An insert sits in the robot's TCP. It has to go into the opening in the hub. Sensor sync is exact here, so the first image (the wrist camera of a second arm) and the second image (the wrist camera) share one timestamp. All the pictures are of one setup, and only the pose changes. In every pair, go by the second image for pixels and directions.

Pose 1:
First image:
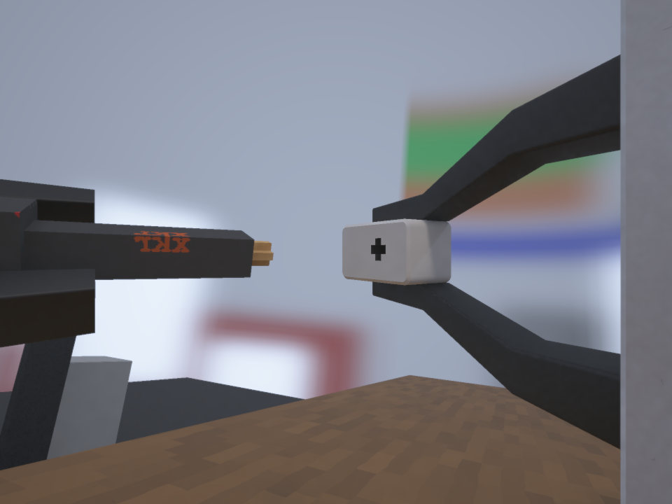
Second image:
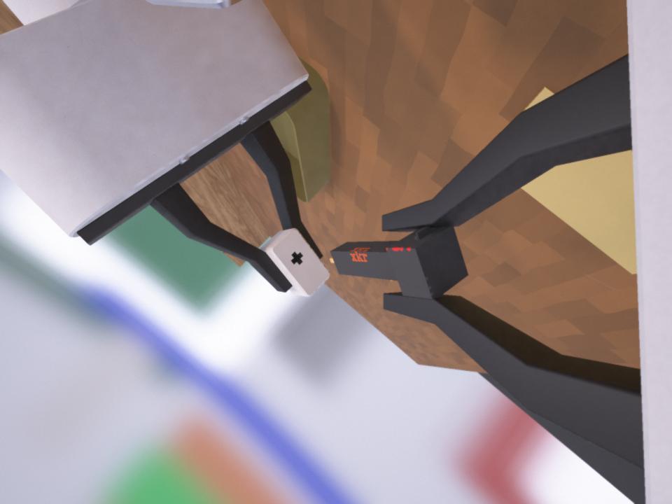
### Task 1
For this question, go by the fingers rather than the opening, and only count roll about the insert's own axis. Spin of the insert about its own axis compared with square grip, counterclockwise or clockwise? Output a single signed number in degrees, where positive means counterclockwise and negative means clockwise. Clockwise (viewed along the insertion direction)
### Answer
+25
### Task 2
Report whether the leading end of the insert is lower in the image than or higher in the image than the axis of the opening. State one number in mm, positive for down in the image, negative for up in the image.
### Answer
+0.4
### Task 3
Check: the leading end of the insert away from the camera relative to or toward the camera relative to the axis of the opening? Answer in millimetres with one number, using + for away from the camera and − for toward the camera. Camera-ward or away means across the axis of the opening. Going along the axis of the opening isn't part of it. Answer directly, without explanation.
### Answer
+1.8
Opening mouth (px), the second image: x=297, y=258

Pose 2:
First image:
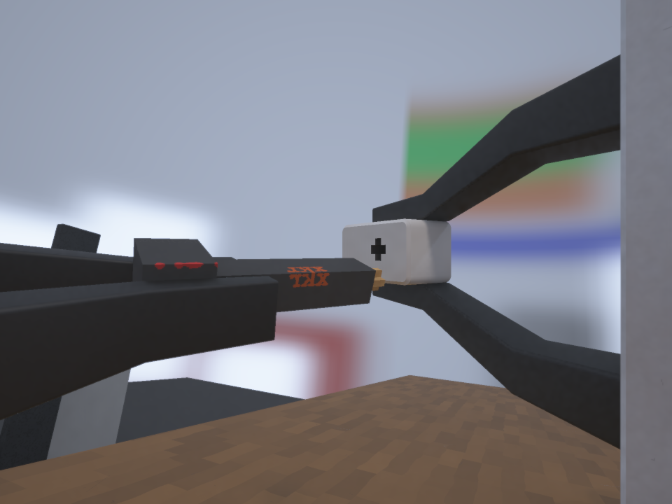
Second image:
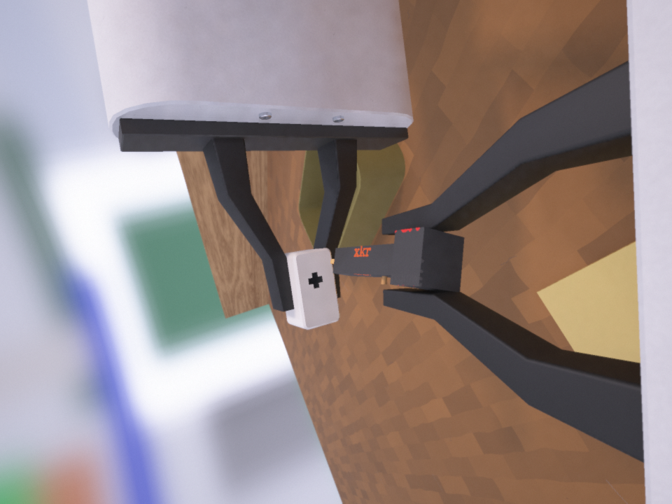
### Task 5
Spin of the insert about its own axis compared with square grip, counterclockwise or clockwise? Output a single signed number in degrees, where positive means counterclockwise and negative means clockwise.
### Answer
-9
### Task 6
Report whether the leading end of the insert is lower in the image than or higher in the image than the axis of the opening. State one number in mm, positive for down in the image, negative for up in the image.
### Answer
-8.2
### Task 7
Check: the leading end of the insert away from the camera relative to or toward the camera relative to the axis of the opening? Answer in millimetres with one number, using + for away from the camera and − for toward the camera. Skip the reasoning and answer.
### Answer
+7.2
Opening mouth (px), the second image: x=315, y=280
